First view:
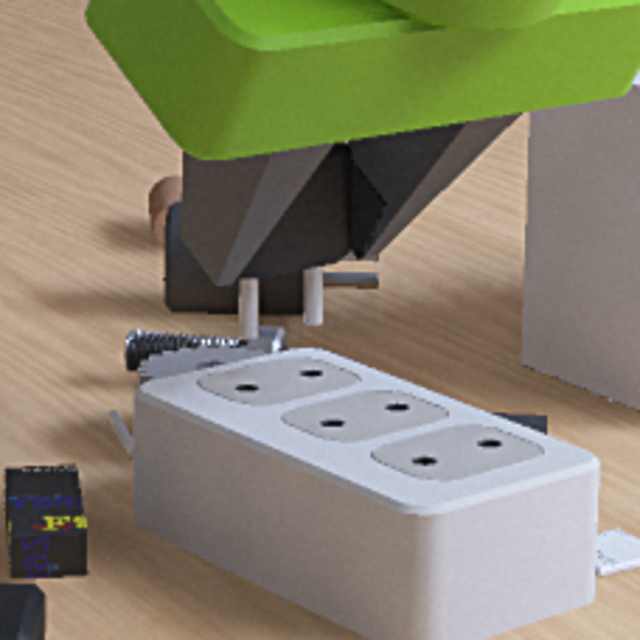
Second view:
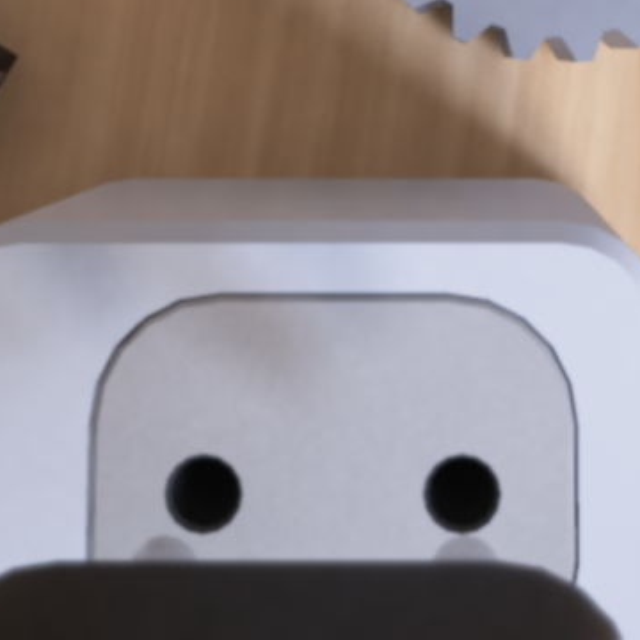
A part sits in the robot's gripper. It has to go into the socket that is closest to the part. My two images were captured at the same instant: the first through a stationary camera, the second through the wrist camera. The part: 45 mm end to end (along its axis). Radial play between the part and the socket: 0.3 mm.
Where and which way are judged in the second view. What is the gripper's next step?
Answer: It's lined up and straight, so push it straight in.
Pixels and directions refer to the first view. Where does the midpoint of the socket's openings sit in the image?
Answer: (279, 380)
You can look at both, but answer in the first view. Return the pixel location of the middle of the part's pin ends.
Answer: (280, 331)
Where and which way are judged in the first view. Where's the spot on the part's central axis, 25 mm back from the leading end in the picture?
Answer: (282, 228)
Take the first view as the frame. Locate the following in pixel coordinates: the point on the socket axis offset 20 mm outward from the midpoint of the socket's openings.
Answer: (280, 299)
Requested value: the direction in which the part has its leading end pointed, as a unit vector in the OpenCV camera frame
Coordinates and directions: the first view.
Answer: [-0.04, 0.98, 0.22]
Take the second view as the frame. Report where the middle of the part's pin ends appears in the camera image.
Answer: (315, 567)
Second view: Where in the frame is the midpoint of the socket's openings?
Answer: (332, 494)
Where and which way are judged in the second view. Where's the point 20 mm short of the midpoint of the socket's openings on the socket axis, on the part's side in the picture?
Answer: (299, 619)
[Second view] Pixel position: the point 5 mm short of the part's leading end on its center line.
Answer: (306, 603)
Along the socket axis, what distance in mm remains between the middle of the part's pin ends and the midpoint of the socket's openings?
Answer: 12 mm
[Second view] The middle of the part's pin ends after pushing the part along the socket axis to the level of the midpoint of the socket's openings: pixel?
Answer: (334, 497)
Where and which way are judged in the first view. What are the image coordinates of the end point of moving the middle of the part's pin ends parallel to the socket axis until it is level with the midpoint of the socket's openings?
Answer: (280, 380)
